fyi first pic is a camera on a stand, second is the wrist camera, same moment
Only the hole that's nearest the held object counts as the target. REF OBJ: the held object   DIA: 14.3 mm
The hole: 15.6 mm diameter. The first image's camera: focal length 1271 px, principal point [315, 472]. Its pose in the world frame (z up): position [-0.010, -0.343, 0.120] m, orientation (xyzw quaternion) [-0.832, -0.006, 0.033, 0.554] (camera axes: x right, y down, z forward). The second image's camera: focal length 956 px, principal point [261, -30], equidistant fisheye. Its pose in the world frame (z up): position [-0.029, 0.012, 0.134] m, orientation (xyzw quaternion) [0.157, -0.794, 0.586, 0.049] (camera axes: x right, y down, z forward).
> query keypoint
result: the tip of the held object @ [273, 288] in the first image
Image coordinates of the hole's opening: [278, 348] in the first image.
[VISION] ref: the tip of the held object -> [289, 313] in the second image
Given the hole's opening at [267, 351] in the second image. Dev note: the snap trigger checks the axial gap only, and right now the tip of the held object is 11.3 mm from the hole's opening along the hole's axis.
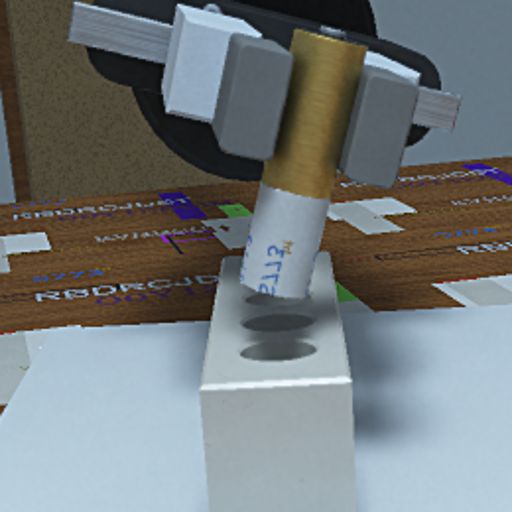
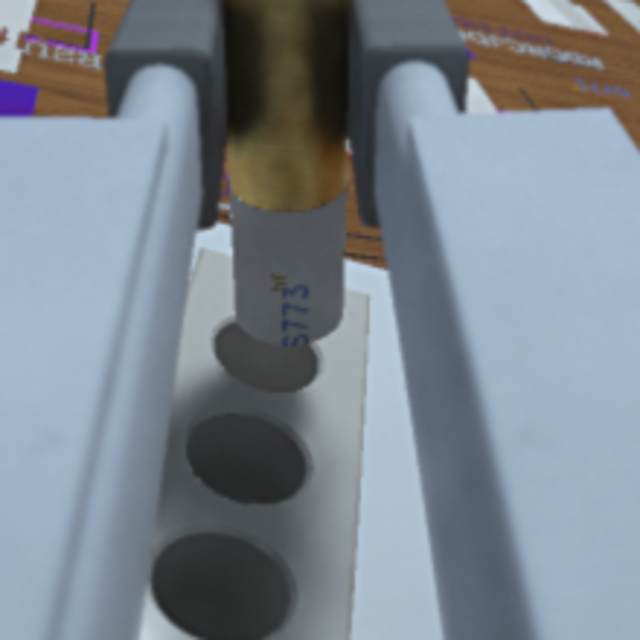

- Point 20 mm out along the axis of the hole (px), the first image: [272, 251]
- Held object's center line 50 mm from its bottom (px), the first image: [331, 36]
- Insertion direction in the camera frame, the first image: [0.05, 0.92, 0.38]
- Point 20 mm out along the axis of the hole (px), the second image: [308, 242]
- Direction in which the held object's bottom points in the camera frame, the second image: [0.02, 0.95, 0.30]
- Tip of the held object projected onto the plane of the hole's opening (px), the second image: [266, 373]
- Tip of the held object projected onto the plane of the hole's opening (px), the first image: [276, 342]

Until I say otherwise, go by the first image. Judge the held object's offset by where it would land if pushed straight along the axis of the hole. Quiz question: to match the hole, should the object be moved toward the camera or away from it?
Toward it

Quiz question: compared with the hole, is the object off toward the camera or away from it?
Away from it

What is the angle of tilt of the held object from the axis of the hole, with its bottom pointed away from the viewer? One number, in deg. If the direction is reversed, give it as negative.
-0.8

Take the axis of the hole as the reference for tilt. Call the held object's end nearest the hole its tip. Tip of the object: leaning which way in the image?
Left

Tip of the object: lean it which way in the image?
Right
